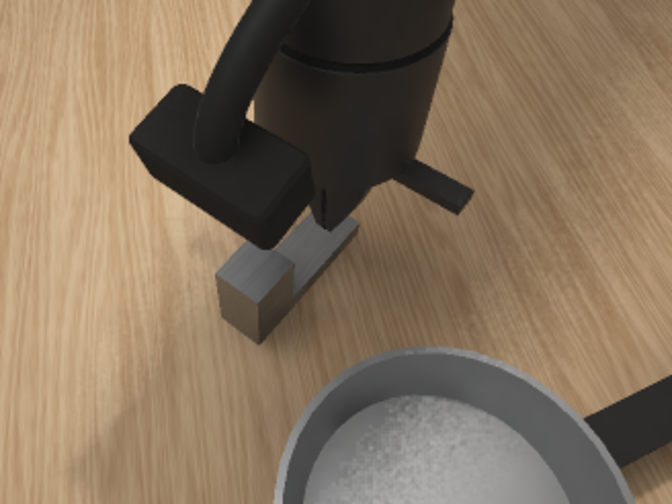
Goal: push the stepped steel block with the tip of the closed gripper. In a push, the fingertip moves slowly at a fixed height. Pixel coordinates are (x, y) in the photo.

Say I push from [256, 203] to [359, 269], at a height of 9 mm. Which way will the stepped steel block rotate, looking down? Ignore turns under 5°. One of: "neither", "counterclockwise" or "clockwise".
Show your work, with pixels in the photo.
In the photo, it goes mostly right.
The center of mass is at [275, 276]. Projected to the push's height, it's at [275, 283].
The push's line passes above the center of mass.
Pushing right, above the center of mass, turns it clockwise.
Answer: clockwise
